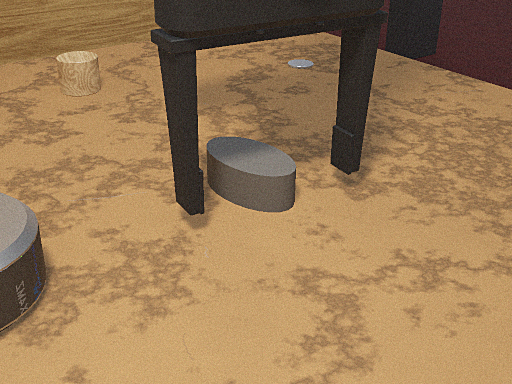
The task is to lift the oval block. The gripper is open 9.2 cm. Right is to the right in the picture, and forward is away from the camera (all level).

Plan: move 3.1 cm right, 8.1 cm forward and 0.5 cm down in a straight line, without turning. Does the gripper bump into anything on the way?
Yes
